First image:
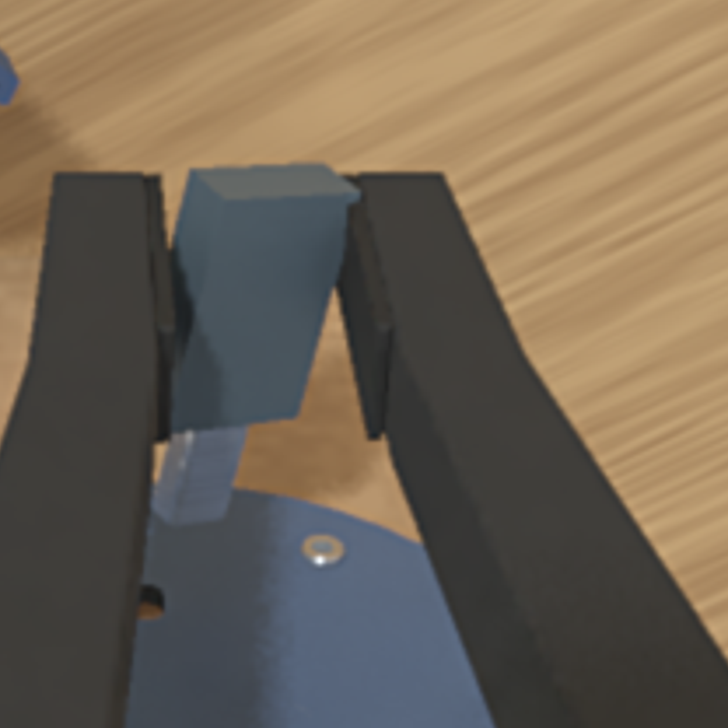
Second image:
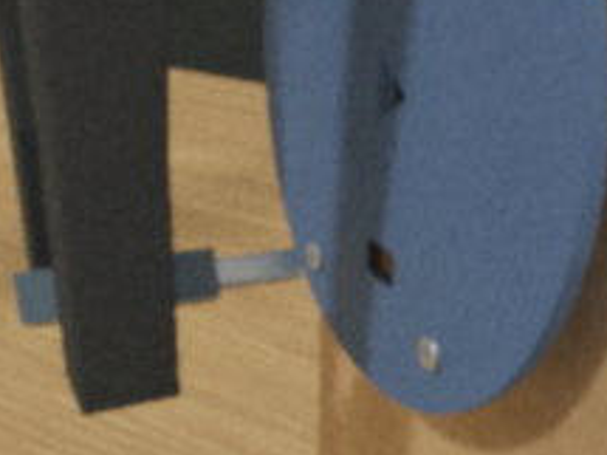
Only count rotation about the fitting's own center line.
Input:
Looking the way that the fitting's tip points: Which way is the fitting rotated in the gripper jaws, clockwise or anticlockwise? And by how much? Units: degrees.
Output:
anticlockwise, 28°

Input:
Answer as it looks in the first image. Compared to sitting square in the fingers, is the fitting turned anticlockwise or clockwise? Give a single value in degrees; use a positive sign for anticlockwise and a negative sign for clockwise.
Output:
28

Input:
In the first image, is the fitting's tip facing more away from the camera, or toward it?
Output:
away
